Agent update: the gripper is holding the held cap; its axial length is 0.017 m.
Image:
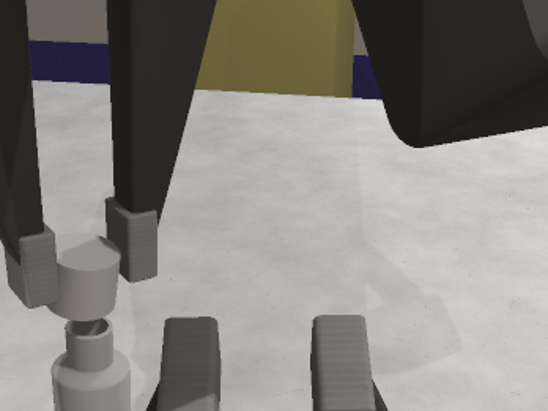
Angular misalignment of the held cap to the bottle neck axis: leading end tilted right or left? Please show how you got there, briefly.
Leading end at (79, 301)
10 mm back along its center line: (82, 271)
If it were straight, that would be at (78, 270)
The difference has a component of 4.1 px right
At about 3.7 px/mm, that's 4.1 / 3.7 = 1.1 mm
Its back end leans asin(1.1 / 10) = 6° that way, so its leading end points left
Final answer: left
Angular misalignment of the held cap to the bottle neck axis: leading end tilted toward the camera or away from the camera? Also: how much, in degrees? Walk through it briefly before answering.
If it were straight, the held cap would be seen about 59° from end-on
It's seen about 55° from end-on
Its back end leans 59 - 55 = 4° toward the camera, so its leading end points away from the camera
Final answer: away, 4 degrees
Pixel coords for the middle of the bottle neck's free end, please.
(88, 325)
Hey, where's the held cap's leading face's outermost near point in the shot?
(80, 321)
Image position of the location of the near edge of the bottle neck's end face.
(89, 338)
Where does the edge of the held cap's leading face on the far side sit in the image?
(79, 282)
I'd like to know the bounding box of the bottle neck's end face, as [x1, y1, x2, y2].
[64, 313, 112, 338]
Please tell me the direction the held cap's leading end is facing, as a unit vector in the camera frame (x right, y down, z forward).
[-0.21, 0.80, 0.57]
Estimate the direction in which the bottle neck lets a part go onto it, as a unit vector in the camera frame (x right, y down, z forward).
[-0.08, 0.84, 0.54]
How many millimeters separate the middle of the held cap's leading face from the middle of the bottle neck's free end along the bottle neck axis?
8.7 mm
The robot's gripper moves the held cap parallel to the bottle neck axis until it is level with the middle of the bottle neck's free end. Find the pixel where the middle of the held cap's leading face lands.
(81, 326)
